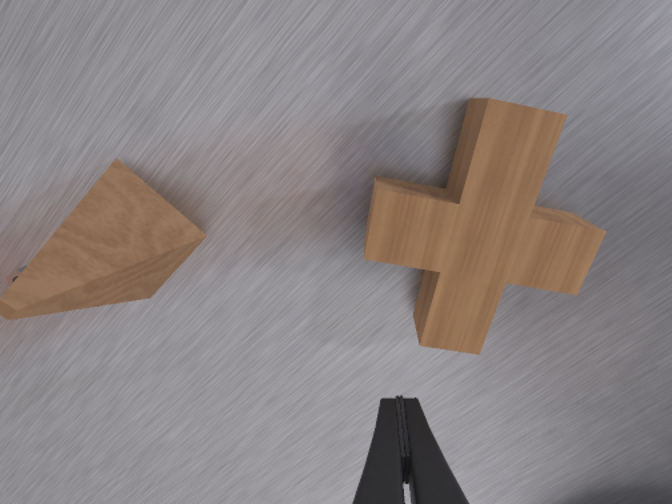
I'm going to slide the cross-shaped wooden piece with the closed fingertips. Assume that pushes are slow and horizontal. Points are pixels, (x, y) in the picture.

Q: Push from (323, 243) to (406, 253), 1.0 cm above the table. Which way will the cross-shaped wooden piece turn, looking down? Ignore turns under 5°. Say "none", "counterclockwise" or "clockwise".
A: counterclockwise
